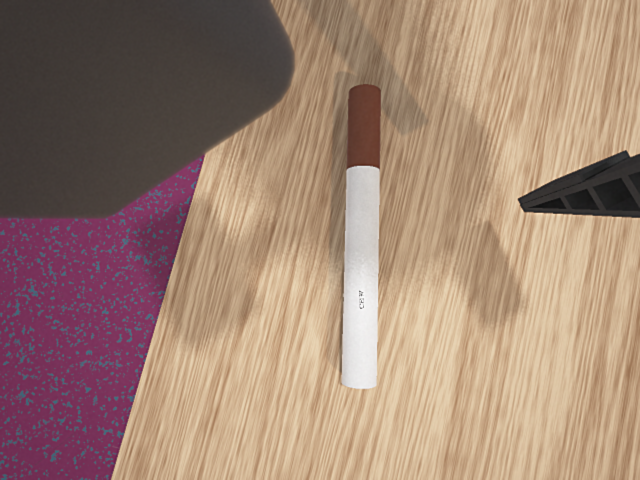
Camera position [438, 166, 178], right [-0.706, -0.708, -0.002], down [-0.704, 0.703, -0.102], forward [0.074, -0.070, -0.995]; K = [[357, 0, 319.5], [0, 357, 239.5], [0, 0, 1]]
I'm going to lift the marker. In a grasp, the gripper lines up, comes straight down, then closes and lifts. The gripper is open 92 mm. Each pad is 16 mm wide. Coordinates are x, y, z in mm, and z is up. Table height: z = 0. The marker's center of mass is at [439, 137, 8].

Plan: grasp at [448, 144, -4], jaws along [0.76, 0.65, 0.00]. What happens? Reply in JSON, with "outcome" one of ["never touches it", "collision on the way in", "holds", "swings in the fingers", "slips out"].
{"outcome": "collision on the way in"}
